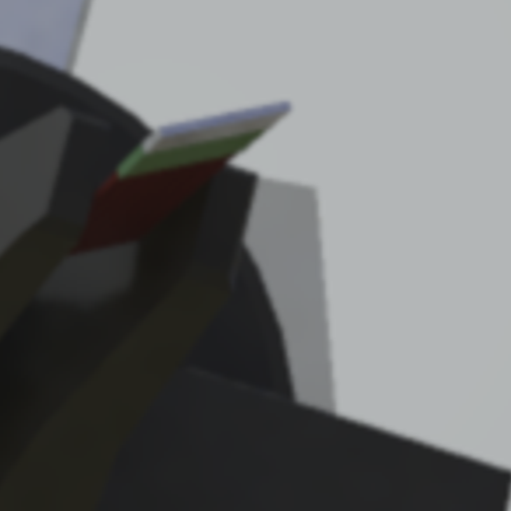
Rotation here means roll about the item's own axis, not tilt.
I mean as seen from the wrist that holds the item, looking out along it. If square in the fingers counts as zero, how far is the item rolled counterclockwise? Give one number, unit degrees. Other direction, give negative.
-30.6
